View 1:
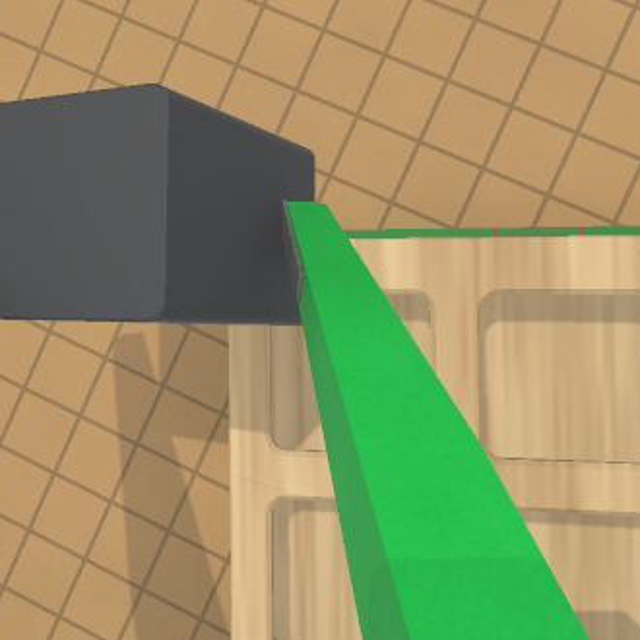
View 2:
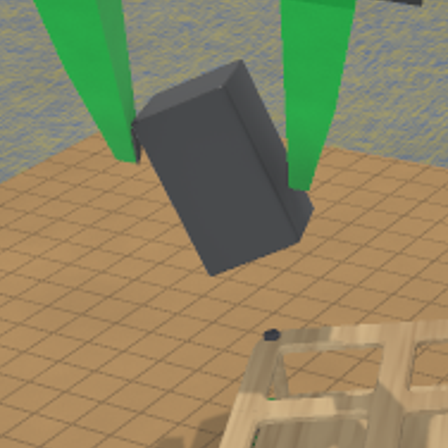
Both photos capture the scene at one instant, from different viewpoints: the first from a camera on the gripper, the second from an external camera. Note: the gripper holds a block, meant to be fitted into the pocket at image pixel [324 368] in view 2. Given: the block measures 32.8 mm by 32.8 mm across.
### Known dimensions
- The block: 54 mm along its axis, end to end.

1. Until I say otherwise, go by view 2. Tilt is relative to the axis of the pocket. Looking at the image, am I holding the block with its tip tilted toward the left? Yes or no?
No

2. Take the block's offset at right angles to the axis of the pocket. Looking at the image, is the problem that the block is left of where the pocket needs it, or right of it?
It's left of it.

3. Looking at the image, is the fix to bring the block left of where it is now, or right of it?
The fix is to bring it right.

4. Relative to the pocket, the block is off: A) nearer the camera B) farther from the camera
B

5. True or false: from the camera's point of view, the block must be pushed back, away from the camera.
False

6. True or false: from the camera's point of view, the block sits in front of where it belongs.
False

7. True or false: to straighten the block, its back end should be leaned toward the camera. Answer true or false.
true

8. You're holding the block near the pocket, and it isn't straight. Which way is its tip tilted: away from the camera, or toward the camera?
toward

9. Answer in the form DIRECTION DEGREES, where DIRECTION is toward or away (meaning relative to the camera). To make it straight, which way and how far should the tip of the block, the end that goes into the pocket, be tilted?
away 8
